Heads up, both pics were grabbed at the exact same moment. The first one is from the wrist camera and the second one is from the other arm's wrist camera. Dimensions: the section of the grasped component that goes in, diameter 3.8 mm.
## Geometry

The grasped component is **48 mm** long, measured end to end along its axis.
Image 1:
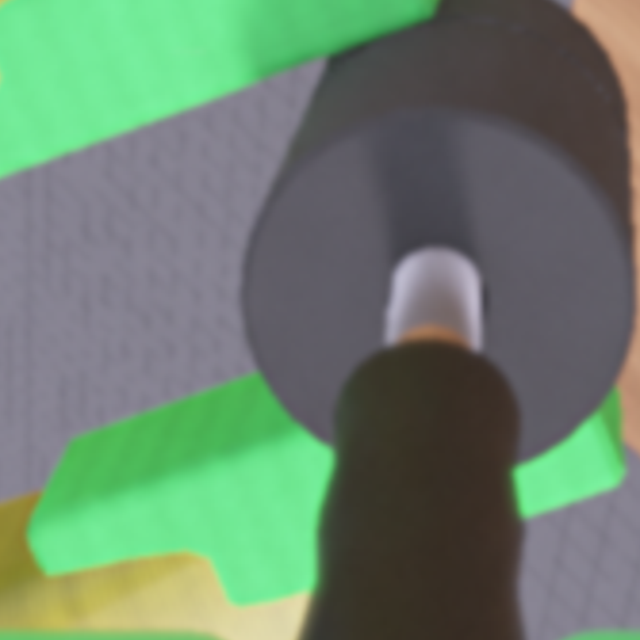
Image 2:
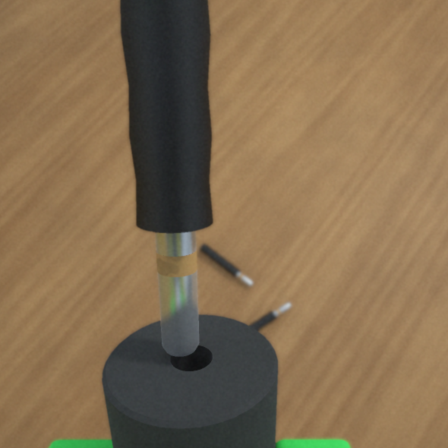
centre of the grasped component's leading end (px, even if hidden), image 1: (436, 284)
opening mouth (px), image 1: (438, 301)
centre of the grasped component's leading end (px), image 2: (181, 347)
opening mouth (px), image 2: (191, 357)
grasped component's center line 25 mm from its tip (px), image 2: (168, 82)
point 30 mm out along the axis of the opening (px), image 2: (170, 21)
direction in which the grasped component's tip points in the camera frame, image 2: [0.00, 0.94, 0.33]
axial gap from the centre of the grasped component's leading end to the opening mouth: 0.9 mm
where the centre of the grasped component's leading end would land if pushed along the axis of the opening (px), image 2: (181, 355)
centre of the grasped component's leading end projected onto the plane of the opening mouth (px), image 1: (438, 276)
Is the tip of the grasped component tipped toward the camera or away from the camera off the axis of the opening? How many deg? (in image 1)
away, 1°
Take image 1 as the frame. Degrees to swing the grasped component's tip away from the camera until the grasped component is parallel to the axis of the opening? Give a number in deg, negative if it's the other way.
-1
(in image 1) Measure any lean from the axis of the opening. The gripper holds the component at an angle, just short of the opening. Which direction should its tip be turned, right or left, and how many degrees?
Right, 3 degrees
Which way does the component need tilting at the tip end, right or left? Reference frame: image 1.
Right
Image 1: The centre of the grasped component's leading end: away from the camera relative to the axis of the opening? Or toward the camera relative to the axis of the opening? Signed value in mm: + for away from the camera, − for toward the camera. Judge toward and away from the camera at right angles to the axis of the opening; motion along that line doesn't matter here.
-1.1
